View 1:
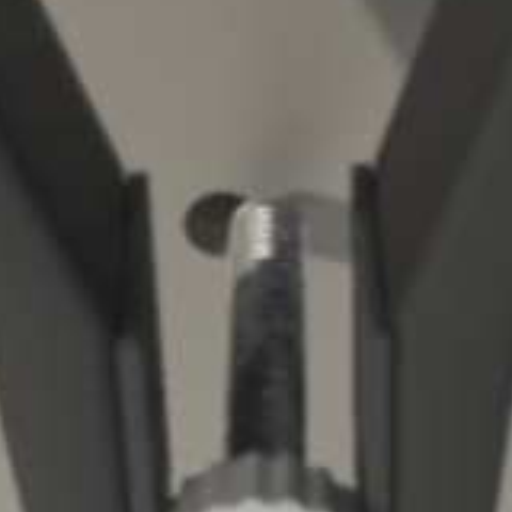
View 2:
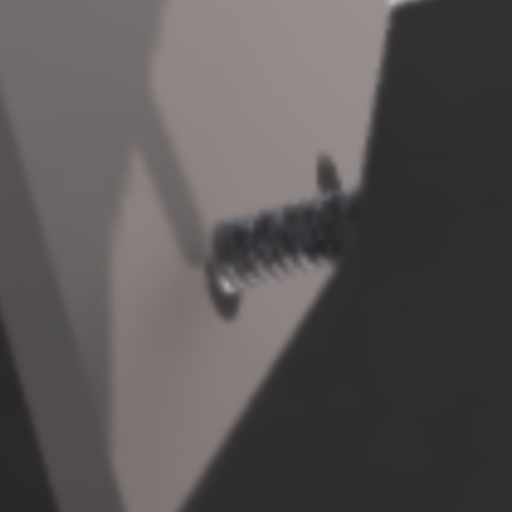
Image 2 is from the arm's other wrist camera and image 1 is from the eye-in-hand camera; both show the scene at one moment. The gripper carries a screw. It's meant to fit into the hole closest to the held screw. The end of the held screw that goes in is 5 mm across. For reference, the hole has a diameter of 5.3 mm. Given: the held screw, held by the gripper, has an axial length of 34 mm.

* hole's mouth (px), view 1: (222, 224)
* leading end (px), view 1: (267, 227)
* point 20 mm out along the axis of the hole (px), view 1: (224, 415)
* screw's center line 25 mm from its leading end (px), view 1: (264, 476)
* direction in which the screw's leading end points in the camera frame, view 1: [0.00, -0.63, 0.78]
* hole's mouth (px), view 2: (223, 283)
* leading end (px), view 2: (223, 256)
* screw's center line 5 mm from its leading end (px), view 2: (291, 239)
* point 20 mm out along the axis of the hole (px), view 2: (490, 208)
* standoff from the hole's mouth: 1.6 mm
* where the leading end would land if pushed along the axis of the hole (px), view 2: (202, 262)
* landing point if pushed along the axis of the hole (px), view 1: (267, 213)

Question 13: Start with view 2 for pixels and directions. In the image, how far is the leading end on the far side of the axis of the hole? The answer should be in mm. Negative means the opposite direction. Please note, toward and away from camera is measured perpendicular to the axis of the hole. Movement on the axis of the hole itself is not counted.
-2.6

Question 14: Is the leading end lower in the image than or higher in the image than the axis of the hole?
higher

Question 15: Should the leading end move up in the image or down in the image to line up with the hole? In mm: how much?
down, 1.7 mm

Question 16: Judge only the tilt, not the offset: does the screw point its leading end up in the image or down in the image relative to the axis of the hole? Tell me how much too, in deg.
up, 1°

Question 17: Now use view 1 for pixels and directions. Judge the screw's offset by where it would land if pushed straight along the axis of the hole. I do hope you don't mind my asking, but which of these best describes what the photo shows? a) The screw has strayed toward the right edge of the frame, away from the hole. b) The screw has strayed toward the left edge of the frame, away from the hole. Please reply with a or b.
a
